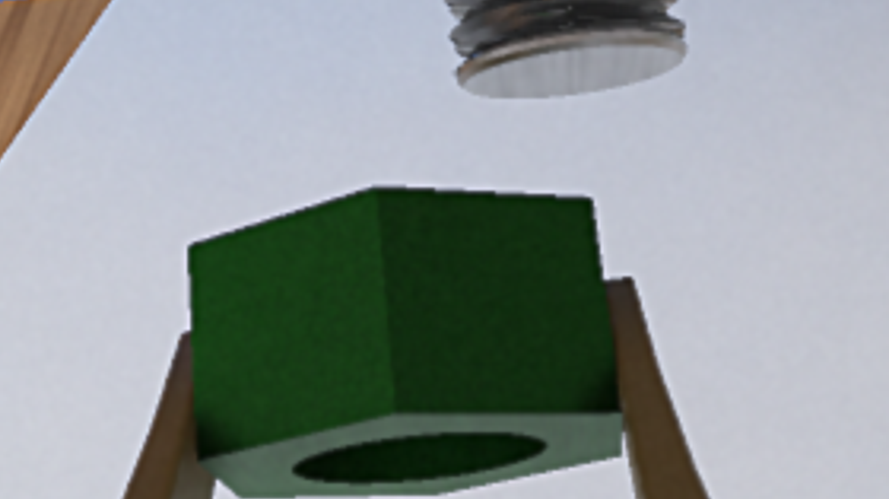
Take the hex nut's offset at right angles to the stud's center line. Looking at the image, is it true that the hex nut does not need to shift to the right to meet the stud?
No
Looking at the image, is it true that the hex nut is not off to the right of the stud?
Yes
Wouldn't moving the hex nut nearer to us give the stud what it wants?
Yes
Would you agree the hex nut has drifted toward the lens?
No
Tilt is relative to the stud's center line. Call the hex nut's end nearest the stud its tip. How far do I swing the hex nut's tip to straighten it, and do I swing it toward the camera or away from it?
9°, toward the camera
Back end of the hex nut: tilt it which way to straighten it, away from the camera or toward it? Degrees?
Away from the camera, 9°
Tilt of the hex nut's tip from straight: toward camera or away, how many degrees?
Away, 9°
